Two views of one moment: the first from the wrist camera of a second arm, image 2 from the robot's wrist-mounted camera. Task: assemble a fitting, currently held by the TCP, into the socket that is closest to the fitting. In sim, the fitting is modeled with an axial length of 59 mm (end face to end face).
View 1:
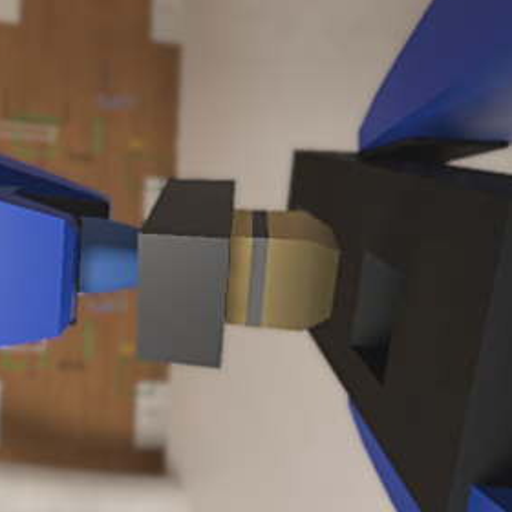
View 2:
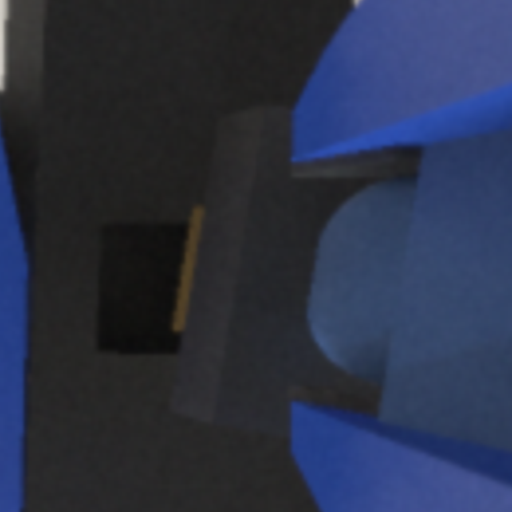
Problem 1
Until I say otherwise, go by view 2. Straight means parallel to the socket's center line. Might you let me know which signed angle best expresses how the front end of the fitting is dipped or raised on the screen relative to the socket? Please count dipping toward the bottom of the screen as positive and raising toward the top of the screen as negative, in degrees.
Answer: +5.5°
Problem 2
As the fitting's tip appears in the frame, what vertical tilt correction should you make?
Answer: Tip tilted up
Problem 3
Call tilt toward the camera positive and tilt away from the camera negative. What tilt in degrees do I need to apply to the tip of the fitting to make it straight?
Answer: +3.5°
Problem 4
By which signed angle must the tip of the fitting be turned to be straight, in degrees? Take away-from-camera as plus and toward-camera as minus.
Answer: -3.5°
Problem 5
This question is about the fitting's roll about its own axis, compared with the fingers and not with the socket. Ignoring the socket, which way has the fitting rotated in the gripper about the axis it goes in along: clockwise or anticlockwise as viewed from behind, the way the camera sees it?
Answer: clockwise
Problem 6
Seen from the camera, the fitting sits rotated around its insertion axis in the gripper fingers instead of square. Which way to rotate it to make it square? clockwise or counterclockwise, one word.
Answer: counterclockwise
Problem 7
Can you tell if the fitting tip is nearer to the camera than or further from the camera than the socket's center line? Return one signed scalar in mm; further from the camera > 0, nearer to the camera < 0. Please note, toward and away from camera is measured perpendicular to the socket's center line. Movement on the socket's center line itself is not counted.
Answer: 3.9
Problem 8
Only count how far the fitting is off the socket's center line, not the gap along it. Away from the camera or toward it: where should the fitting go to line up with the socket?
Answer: Toward it
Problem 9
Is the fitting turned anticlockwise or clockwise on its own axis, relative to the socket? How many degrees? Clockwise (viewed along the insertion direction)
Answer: clockwise, 8.9°
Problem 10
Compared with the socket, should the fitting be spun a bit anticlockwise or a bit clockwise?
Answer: anticlockwise
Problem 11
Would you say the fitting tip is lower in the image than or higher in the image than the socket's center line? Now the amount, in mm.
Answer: higher, 2.9 mm
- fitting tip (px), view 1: (330, 271)
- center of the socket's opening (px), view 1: (373, 313)
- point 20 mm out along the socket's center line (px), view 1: (206, 298)
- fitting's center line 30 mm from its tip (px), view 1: (97, 254)
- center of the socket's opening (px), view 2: (165, 288)
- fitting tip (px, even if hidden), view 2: (232, 279)
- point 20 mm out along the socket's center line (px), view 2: (251, 317)
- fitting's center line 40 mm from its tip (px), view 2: (469, 283)
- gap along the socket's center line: 5.1 mm
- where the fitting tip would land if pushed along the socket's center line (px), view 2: (210, 273)
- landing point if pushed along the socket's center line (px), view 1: (374, 274)
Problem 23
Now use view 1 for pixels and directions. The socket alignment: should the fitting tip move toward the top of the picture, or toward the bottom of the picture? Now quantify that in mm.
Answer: down, 4.8 mm
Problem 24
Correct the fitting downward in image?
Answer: Yes
